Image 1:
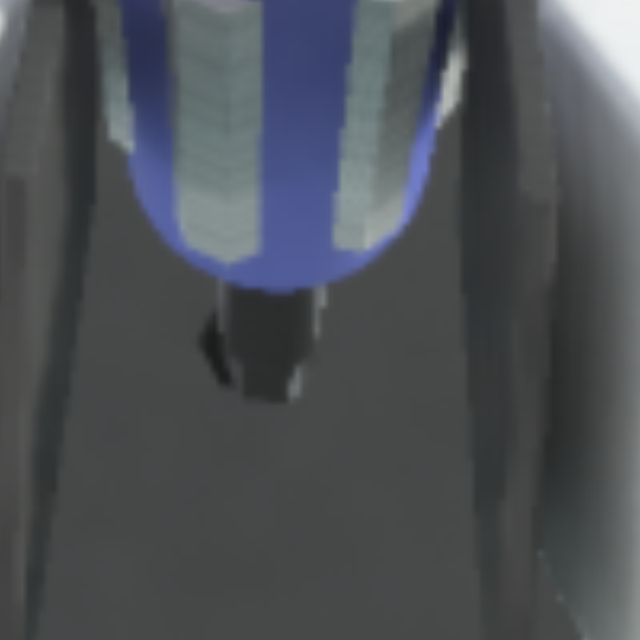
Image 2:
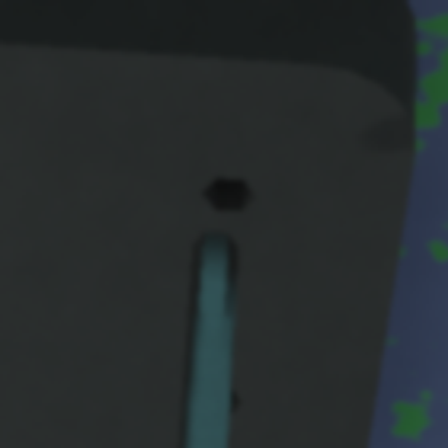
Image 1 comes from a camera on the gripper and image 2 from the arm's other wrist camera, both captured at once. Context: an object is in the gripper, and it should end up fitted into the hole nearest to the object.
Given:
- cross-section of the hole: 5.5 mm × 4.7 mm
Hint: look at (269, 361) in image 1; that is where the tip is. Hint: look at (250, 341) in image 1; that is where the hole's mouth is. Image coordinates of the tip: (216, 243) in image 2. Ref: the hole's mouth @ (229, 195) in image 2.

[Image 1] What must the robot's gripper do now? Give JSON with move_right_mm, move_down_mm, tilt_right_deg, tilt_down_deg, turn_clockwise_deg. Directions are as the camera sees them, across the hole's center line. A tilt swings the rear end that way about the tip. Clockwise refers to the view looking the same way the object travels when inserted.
{"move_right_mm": -0.9, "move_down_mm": -2.4, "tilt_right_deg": 0, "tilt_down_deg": 0, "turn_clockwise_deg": -1}
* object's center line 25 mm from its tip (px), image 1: (273, 264)
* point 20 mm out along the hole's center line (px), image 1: (251, 266)
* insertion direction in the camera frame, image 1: [0.02, 0.33, 0.94]
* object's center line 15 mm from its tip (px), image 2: (207, 369)
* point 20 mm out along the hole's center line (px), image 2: (218, 357)
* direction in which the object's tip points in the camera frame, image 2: [0.04, -0.90, 0.44]
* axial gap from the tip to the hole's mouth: 8.3 mm
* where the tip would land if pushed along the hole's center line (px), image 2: (220, 177)
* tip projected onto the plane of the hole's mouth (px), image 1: (268, 390)
